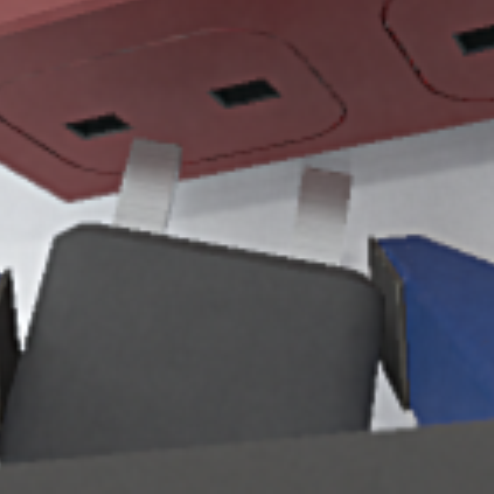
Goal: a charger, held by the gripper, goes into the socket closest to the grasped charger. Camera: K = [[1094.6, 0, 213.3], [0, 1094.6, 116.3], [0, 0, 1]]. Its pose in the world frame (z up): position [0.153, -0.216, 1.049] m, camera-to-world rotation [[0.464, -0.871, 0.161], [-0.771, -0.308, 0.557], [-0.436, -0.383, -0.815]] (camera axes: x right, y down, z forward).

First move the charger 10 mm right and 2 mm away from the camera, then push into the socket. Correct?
No. That move goes the wrong way. Swing the charger's back end 12 degrees right, pivoting on its tip. Turn it 25 degrees counterclockwise, as seen from its back end. Move the charger 10 mm left and 2 mm away from the camera. Then slide it straight in.

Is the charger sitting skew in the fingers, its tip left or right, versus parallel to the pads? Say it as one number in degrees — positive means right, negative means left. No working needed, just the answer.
16

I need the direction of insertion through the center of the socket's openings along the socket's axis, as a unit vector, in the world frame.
[0.85, 0.53, 0.00]

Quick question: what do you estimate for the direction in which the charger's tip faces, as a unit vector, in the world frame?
[0.92, 0.38, -0.12]

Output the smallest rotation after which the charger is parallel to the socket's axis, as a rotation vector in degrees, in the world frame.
[4, -6, 10]
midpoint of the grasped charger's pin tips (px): (242, 160)
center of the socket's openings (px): (169, 111)
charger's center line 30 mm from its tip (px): (197, 389)
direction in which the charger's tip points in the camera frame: [0.19, -0.87, 0.45]
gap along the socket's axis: 8 mm
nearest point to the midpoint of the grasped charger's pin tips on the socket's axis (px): (168, 167)
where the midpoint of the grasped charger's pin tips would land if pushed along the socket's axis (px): (241, 104)
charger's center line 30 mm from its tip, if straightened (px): (249, 396)
